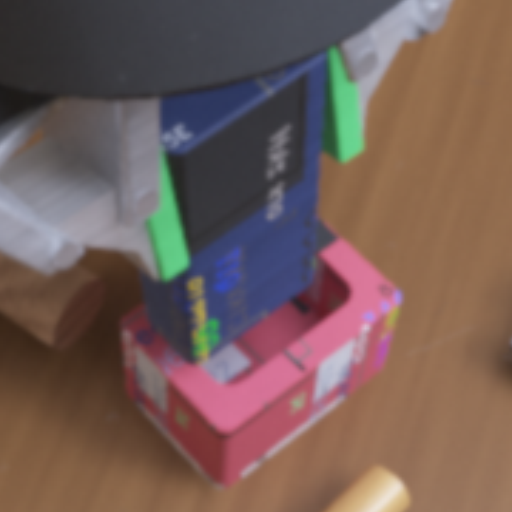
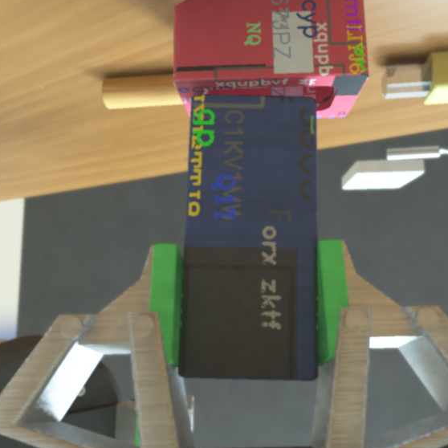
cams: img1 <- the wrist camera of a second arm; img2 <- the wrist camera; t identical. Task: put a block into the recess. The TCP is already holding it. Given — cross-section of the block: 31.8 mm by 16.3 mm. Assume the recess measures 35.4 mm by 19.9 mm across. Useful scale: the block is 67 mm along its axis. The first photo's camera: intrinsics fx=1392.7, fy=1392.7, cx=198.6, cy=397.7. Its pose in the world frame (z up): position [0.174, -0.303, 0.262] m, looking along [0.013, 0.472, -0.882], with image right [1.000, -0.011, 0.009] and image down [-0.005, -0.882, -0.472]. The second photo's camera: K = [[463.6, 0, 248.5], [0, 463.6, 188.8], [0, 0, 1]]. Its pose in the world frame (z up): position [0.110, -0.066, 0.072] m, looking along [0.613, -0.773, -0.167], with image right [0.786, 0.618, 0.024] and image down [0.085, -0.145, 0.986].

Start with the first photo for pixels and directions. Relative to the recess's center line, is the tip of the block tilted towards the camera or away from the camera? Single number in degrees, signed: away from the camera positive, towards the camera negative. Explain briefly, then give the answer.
If it were straight, the block would be seen about 32° from end-on
It's seen about 32° from end-on
Its back end leans 32 - 32 = 0°
Answer: 0
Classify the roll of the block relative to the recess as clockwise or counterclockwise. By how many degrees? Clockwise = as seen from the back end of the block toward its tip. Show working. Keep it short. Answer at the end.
Across its tip, its midline runs from (169, 341) to (289, 256)
Matched to the recess, that would run from (170, 343) to (288, 255)
So it's rolled about 1° clockwise
Answer: Clockwise, 1 deg
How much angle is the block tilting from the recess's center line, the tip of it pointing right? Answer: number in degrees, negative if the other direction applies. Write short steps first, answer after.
Tip at (230, 298)
50 mm back along its center line: (224, 139)
If it were straight, that would be at (239, 136)
The difference has a component of 14.9 px left
At about 6.06 px/mm, that's 14.9 / 6.06 = 2.5 mm
Its back end leans asin(2.5 / 50) = 3° that way, so its tip points right
Answer: 3
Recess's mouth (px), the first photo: (262, 309)
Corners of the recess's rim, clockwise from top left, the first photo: (161, 325), (294, 230), (361, 293), (227, 393)
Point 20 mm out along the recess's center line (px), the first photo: (267, 252)
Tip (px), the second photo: (253, 106)
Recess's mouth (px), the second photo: (269, 101)
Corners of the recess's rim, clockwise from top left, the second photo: (201, 89), (340, 85), (328, 111), (209, 114)
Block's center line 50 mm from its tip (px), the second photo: (249, 299)
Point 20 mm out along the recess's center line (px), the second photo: (271, 172)
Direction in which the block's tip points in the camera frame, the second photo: [0.02, -0.98, 0.19]
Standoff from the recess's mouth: 2.9 mm
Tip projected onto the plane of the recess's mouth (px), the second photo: (253, 95)
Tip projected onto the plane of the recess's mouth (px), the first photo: (230, 306)
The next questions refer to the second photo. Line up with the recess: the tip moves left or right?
Right
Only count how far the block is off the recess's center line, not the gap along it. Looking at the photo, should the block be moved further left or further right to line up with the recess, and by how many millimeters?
Further right, 4.3 mm
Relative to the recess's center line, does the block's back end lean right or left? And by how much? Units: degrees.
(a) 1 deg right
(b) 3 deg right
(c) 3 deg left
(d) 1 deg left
c
